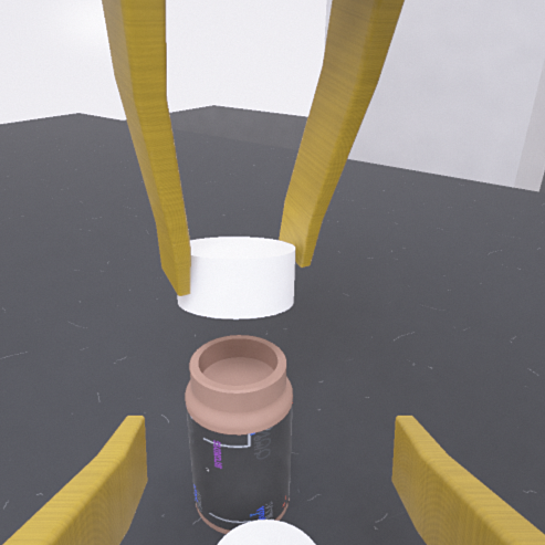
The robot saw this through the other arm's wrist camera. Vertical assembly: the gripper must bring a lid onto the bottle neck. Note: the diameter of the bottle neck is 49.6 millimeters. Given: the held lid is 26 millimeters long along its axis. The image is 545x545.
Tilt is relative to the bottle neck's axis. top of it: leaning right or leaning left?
right
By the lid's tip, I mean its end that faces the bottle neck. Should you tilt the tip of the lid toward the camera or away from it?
away
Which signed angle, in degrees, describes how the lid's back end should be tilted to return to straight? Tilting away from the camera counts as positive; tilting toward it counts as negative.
-12°
